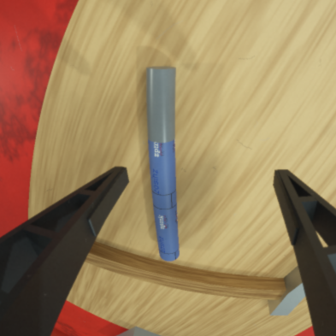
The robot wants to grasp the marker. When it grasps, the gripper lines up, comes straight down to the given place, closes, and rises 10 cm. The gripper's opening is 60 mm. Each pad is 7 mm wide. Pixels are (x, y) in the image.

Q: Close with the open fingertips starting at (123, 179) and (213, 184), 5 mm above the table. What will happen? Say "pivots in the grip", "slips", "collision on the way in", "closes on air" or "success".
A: success
